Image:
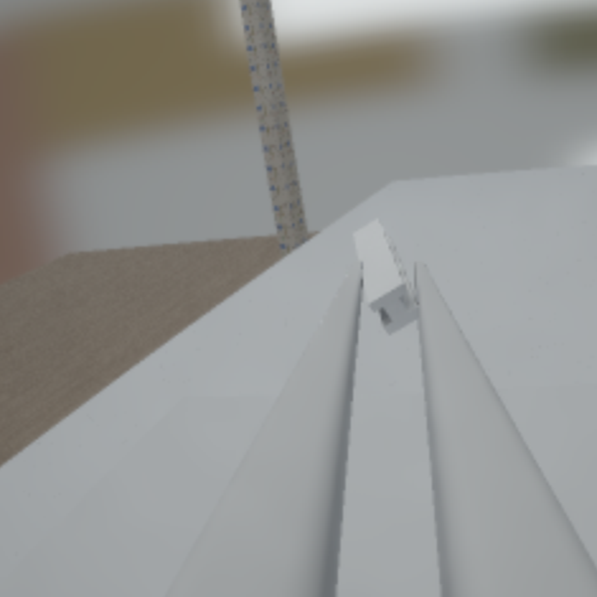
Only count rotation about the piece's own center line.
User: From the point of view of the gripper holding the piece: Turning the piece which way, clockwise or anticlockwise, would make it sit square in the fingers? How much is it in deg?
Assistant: 31° clockwise
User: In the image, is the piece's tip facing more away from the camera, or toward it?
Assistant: away
